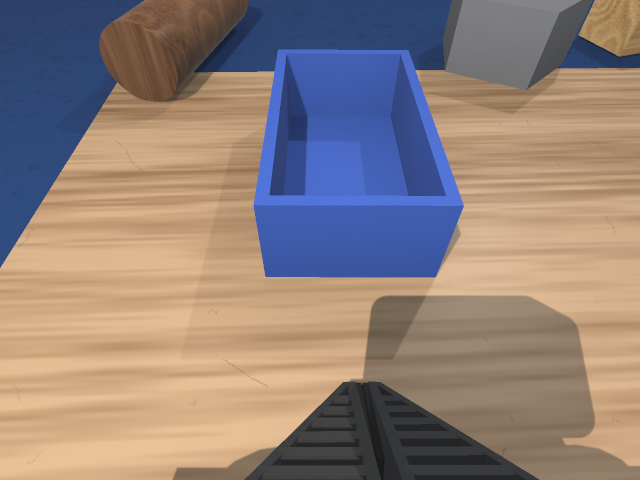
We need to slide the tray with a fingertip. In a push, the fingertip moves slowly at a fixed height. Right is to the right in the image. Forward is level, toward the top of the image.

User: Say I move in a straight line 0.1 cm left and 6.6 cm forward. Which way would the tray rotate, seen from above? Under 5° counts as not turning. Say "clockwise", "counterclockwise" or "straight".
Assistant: straight
